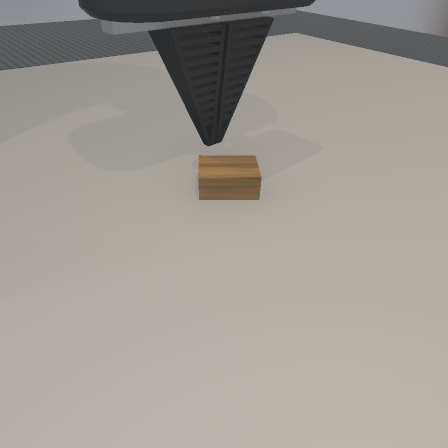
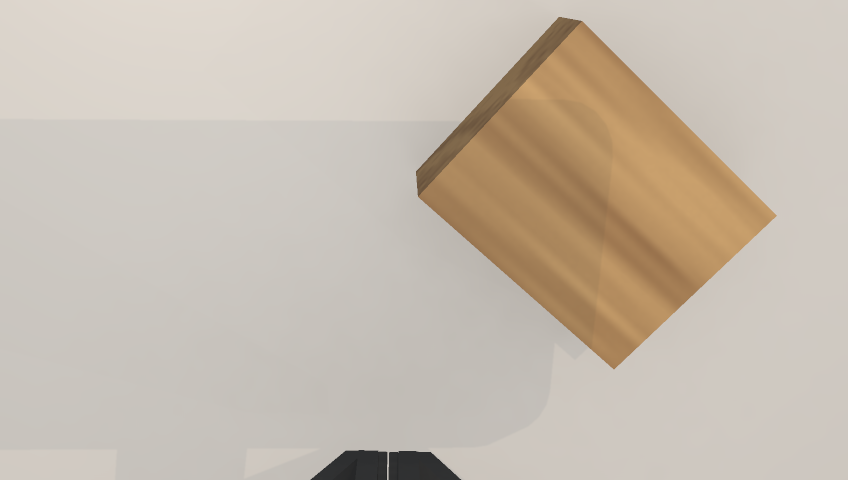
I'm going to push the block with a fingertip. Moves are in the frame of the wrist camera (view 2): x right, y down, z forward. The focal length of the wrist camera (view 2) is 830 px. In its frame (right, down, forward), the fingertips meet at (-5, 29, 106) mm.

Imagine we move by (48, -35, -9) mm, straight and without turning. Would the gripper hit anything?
Yes.
